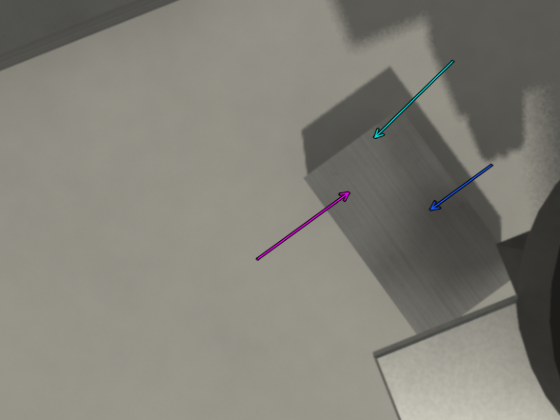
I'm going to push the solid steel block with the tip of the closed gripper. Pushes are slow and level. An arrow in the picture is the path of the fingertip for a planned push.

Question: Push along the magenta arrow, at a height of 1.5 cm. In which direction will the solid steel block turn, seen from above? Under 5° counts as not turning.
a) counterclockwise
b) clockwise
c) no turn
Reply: b
